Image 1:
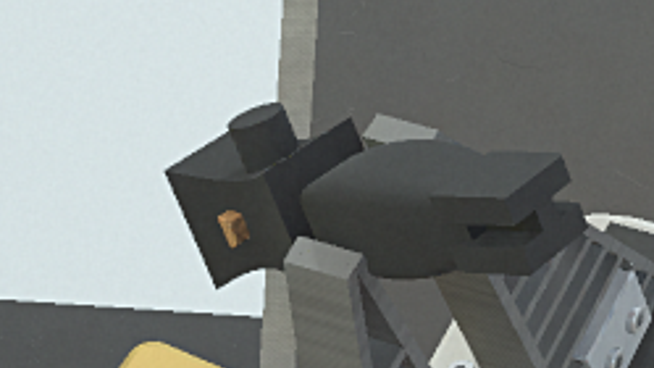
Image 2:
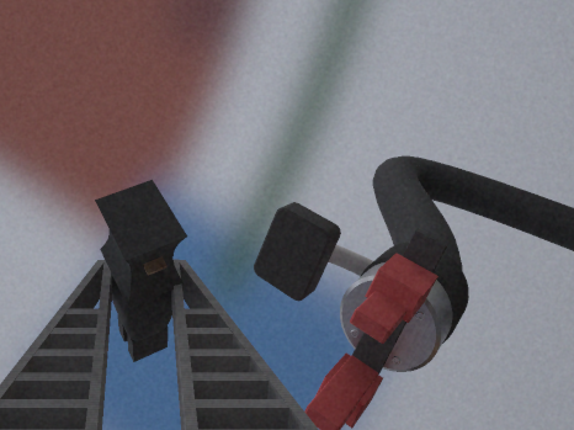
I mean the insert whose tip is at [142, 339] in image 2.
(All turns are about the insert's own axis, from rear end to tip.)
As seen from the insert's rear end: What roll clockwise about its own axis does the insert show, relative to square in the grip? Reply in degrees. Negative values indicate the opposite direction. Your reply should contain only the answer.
-24.5
